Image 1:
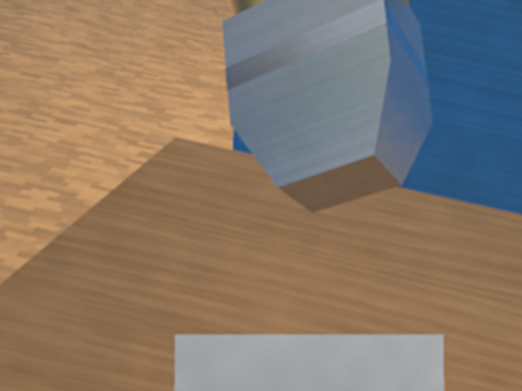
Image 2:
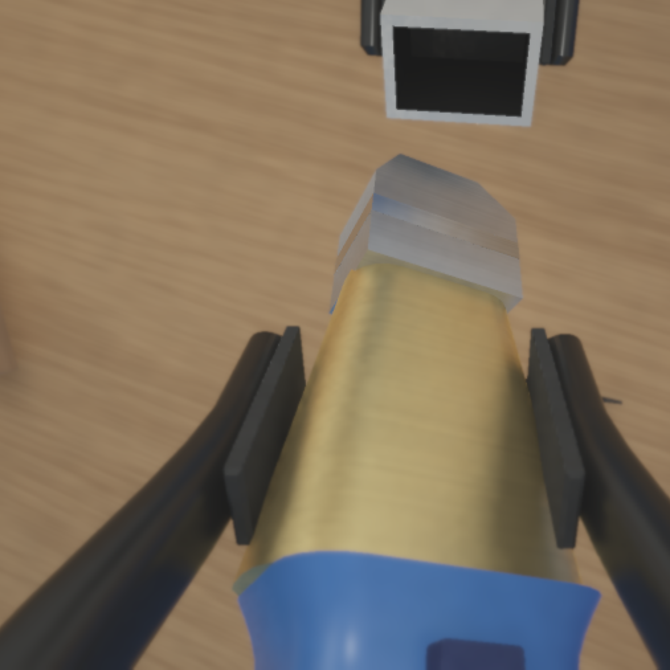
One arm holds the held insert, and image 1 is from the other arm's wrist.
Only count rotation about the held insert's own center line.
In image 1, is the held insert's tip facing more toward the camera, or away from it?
Toward
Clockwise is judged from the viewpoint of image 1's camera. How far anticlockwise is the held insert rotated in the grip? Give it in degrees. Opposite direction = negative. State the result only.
26
